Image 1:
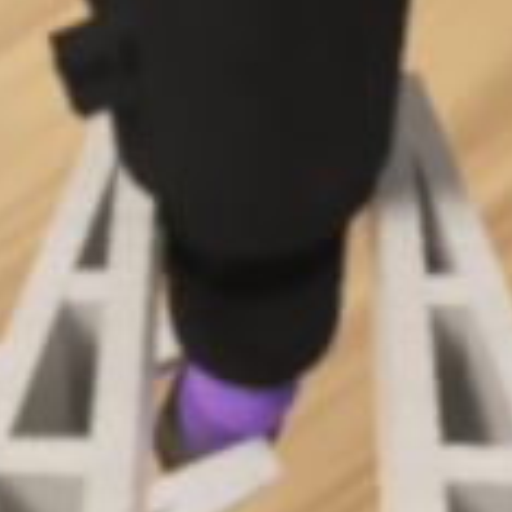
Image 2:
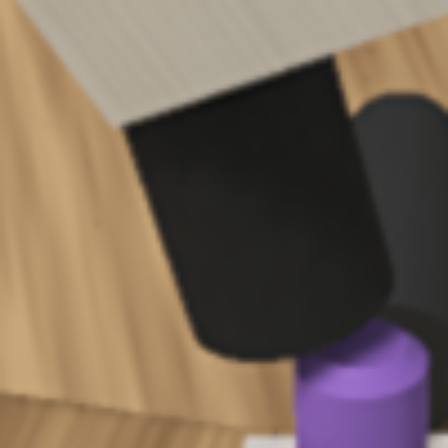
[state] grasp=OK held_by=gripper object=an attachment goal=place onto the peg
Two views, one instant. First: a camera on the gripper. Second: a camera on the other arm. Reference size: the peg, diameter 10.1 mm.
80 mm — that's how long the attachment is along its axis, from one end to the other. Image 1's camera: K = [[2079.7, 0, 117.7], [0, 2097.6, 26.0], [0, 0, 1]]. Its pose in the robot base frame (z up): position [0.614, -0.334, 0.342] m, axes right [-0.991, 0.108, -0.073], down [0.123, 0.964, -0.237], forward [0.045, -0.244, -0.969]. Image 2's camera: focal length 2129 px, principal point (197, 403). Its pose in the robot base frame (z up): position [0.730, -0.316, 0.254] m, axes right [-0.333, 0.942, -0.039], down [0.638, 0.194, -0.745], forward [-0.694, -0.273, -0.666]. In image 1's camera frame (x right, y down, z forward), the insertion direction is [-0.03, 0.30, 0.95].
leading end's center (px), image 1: (254, 307)
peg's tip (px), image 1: (247, 373)
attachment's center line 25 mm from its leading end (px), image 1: (253, 188)
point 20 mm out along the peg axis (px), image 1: (269, 338)
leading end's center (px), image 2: (292, 302)
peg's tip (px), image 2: (360, 342)
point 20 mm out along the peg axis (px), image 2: (357, 99)
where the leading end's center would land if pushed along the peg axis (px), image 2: (293, 323)
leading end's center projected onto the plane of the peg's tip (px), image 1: (252, 310)
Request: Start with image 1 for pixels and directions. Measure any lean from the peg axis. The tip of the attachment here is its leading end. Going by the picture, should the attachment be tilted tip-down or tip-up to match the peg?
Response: tip-up
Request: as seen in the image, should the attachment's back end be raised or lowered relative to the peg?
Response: it should be lowered.
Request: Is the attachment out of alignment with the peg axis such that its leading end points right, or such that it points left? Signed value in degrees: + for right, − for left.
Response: +5
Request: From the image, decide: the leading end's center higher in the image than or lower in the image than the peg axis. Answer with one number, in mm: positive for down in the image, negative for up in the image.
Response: -5.6
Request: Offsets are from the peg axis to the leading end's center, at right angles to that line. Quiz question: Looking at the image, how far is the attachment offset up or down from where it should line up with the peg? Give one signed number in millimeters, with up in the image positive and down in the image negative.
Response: +5.6 mm
